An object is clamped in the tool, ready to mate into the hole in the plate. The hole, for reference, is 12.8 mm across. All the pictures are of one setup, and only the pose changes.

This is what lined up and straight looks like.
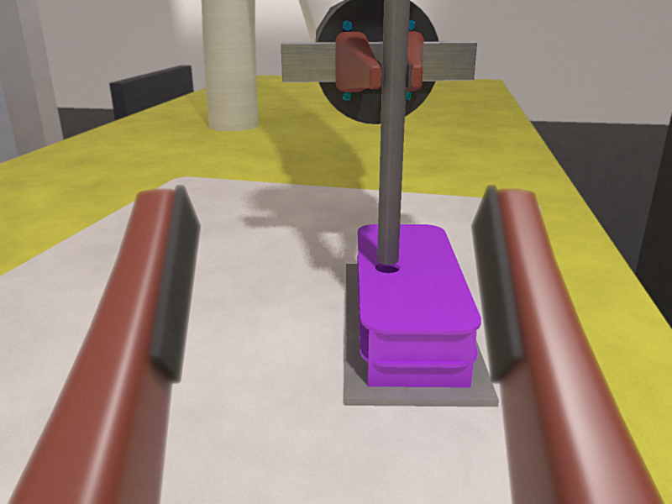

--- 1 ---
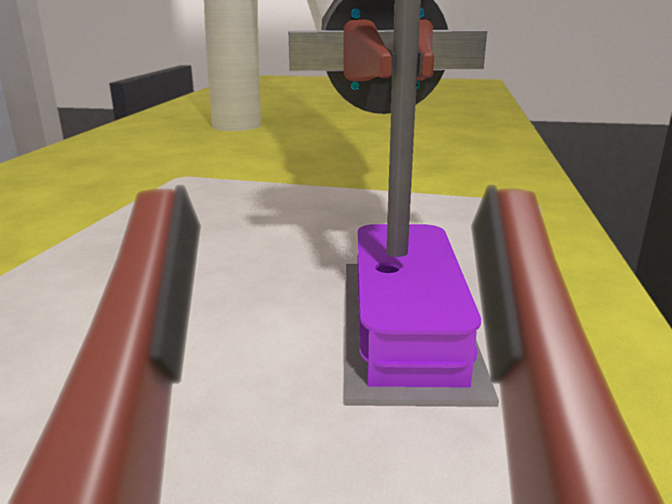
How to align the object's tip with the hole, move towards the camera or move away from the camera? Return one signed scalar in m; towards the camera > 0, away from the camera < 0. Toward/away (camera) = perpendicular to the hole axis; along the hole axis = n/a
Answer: -0.001

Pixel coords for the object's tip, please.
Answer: (397,252)

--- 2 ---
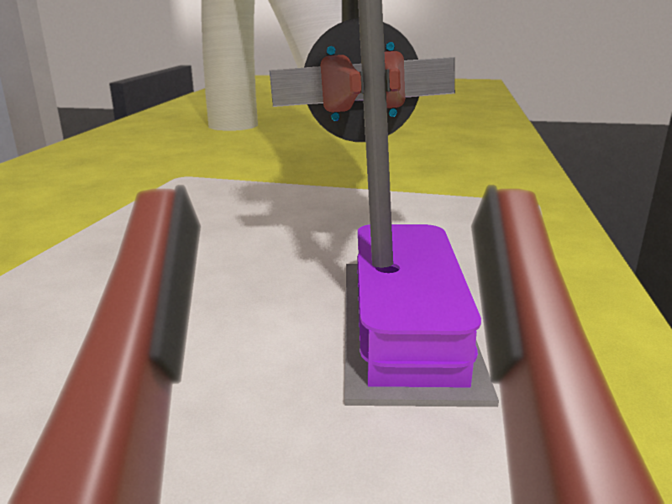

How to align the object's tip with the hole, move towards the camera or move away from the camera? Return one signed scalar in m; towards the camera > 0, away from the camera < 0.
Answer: 0.002

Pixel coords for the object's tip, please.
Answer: (382,264)

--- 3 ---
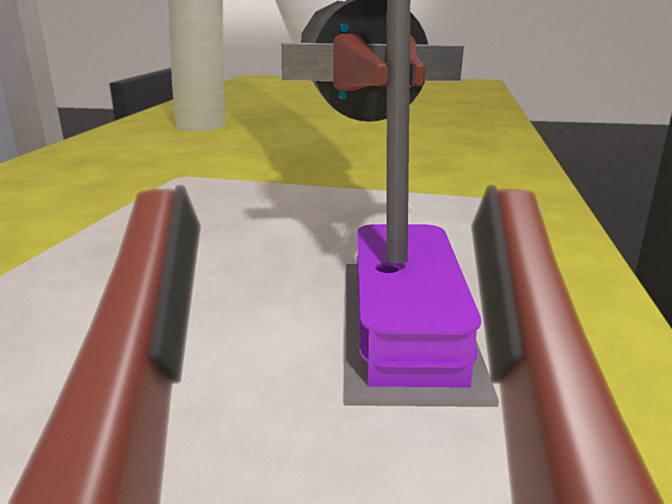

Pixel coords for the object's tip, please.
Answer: (396,261)

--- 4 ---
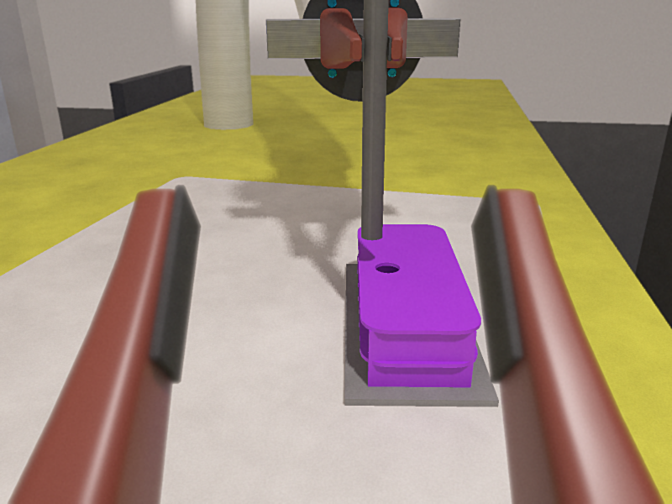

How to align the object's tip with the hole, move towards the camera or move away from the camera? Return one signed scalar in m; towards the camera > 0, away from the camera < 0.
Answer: 0.005

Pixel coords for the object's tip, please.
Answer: (371,236)

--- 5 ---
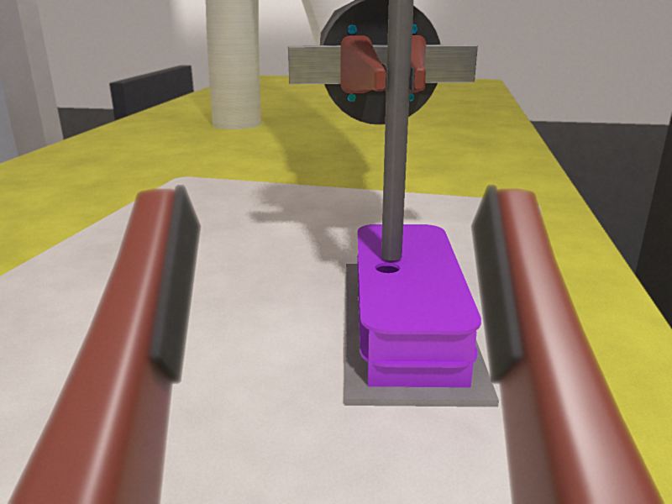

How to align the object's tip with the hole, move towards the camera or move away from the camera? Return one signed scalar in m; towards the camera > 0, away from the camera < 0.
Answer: 0.011

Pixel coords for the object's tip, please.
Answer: (391,256)

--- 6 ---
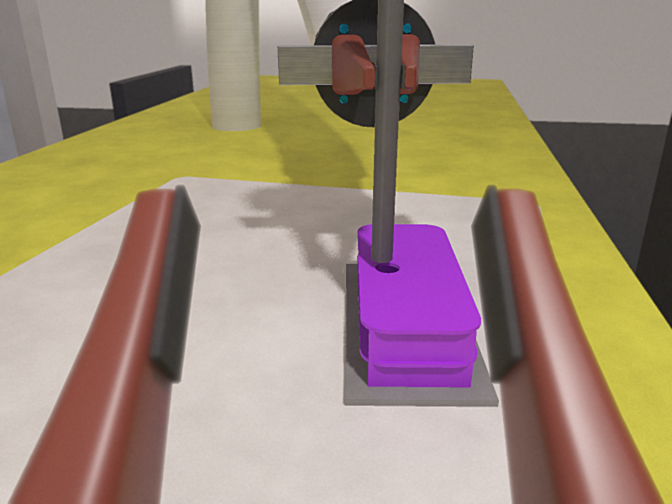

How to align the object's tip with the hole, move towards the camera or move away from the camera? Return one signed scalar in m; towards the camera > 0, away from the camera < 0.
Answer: 0.002

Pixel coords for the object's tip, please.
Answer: (381,258)

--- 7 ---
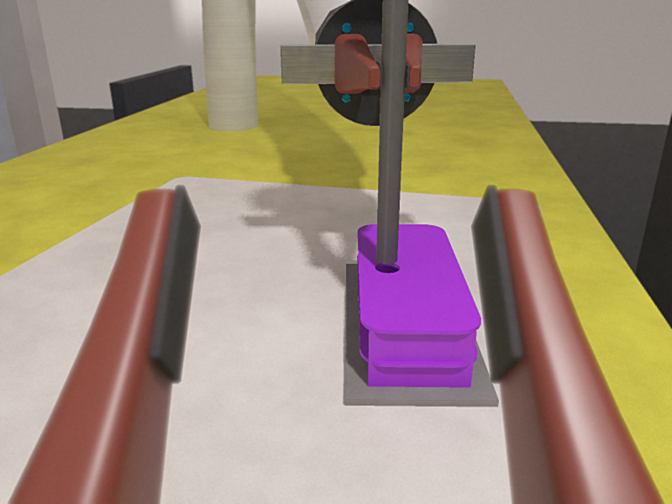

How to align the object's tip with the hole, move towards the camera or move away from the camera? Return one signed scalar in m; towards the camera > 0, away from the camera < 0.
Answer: 0.001

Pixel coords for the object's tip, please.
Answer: (386,259)
